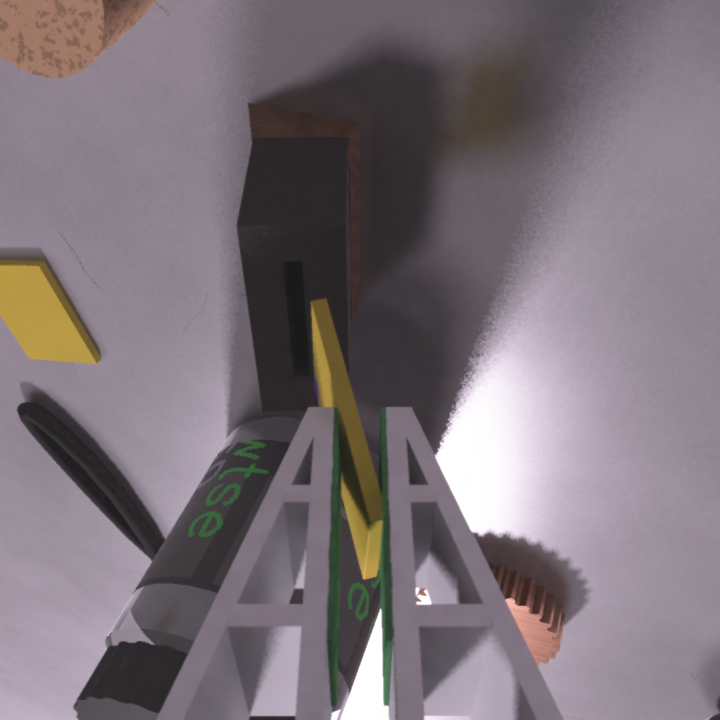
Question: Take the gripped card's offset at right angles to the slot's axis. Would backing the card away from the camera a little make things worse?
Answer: No
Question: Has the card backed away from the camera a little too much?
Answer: No
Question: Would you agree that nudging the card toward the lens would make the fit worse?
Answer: Yes
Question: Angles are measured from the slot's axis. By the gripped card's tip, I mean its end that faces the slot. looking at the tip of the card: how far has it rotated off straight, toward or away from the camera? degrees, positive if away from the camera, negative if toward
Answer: -12.7°
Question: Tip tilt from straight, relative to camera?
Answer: 12.7° toward the camera.
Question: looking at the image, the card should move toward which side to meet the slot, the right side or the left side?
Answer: the left side
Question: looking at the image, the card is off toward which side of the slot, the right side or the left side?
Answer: the right side
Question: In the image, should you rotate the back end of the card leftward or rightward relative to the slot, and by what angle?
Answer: Leftward, 15.4°
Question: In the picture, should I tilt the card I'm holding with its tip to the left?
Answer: No
